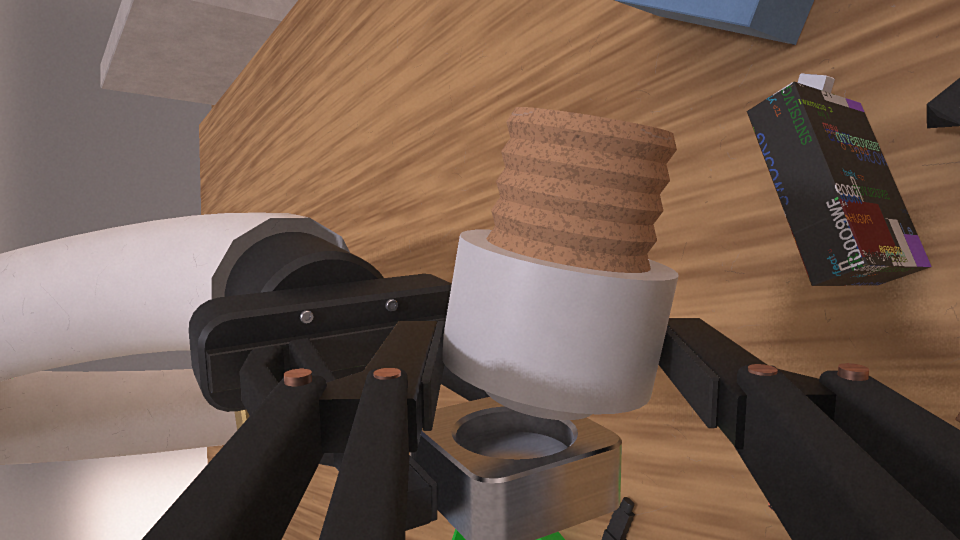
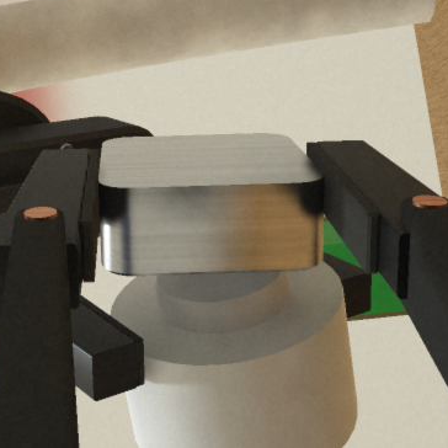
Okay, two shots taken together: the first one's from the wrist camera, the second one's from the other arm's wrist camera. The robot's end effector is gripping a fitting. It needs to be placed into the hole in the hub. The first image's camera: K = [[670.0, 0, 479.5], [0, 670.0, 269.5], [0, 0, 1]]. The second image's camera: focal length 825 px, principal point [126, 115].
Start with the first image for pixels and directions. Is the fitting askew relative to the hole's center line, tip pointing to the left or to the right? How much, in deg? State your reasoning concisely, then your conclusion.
Tip at [539, 395]
50 mm back along its center line: [581, 181]
If it were straight, that would be at [540, 177]
The difference has a component of 41.3 px to the right
At about 4.62 px/mm, that's 41.3 / 4.62 = 8.9 mm
Its rear end leans asin(8.9 / 50) = 10° that way, so its tip points to the left
Answer: Left, 10°
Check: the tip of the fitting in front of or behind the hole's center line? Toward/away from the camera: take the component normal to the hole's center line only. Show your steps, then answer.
The first image: tip at [539, 395], hole at [514, 430]
The second image: tip at [219, 269], hole at [201, 233]
Let g be the gap along the axis, d the offset away from the first image's camera, and s the offset to the right in the first image
s ≈ 5.9 mm
In the first image it looks 7.9 mm out along the axis: 0.91 g + 0.41 d - 0.01 s = 7.9
In the second image it looks 3.4 mm across the axis (right is positive): 0.63 d + 0.78 s = 3.4
Solving: g = 9.6 mm, d = -1.9 mm
Answer: In front
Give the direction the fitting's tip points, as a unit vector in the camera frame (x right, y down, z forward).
[-0.17, 0.97, 0.19]
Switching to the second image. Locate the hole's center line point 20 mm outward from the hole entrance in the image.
[203, 327]
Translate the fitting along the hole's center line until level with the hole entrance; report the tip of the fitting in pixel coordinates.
[218, 225]
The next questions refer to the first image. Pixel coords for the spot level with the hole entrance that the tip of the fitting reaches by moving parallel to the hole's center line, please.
[539, 434]
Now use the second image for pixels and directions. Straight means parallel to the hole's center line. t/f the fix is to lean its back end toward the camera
true
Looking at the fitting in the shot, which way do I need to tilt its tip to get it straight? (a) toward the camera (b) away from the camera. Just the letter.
b
